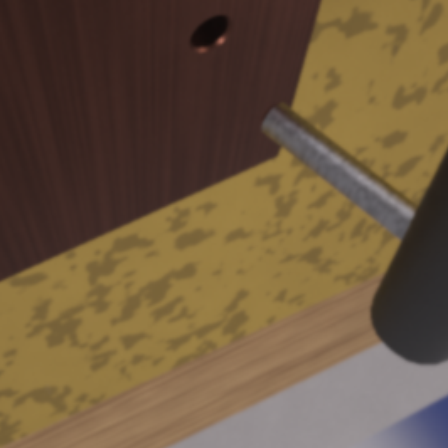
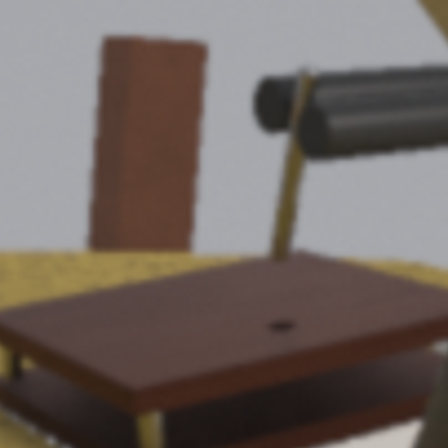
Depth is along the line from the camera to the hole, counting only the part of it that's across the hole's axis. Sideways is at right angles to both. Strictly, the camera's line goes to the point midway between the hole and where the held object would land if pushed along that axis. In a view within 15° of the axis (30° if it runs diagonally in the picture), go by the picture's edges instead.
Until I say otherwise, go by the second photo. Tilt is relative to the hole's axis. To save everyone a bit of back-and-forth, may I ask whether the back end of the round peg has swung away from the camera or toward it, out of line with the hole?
Toward

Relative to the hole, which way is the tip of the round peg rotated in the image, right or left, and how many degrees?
Left, 12 degrees

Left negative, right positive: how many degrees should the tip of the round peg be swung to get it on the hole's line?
12°
